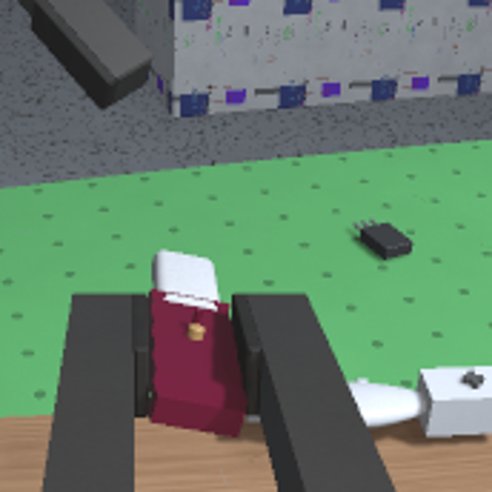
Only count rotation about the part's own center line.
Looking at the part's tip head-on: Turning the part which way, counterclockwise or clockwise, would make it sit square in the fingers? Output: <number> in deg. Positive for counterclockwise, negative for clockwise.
-12
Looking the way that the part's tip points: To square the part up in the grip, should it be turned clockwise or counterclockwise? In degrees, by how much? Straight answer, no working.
12° counterclockwise
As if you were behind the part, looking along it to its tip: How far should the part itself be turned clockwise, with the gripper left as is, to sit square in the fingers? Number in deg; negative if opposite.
-12
